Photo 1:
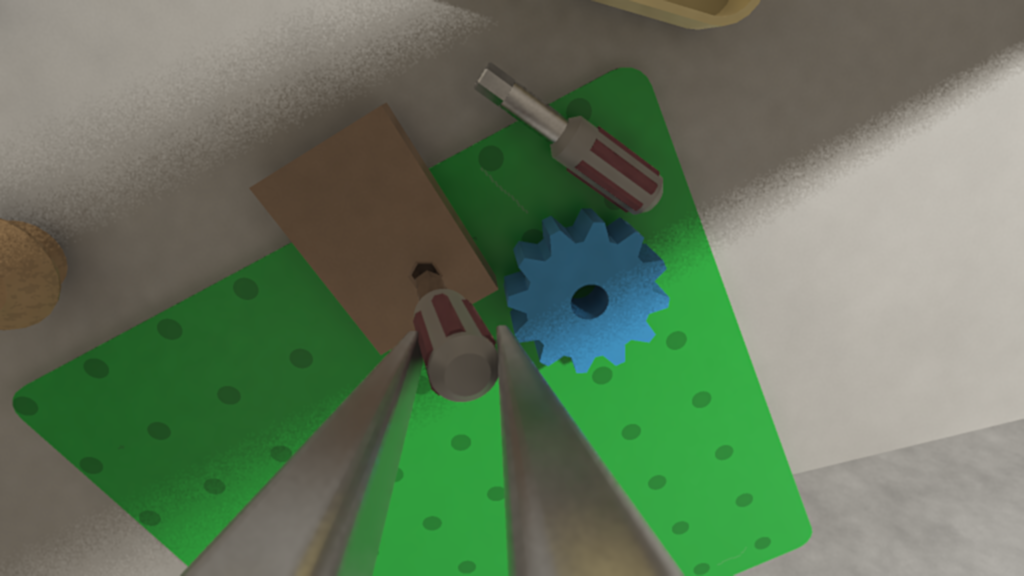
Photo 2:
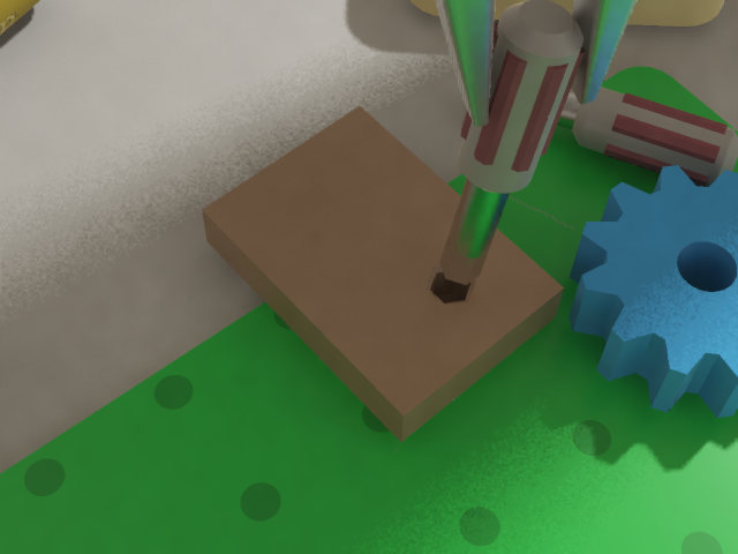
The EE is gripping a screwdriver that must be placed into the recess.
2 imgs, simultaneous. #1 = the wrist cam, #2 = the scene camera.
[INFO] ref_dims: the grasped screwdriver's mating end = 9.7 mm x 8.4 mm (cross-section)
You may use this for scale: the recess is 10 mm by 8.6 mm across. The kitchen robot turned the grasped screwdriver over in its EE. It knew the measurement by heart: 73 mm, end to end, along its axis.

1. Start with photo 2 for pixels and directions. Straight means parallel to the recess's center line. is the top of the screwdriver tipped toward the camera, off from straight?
no
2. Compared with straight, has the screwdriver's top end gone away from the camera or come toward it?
Away
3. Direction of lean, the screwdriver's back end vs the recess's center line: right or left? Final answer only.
right
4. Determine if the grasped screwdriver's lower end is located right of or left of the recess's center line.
right
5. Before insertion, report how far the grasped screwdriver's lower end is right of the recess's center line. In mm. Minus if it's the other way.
1
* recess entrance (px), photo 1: [425, 275]
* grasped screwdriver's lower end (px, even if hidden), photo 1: [428, 283]
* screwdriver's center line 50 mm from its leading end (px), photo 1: [451, 335]
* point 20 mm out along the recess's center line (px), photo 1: [421, 298]
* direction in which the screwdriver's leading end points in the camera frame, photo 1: [-0.26, -0.28, 0.92]
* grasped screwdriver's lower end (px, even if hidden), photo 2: [459, 270]
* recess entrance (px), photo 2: [450, 284]
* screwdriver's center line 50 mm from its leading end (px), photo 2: [514, 110]
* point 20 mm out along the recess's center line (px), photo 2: [457, 236]
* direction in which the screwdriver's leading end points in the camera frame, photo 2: [-0.17, 0.64, 0.75]
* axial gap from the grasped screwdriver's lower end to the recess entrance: 6 mm
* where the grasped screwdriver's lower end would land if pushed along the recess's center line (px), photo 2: [456, 284]
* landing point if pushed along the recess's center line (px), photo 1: [429, 276]
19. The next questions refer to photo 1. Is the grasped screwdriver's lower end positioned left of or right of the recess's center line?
right
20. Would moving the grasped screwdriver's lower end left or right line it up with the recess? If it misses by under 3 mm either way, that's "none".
none
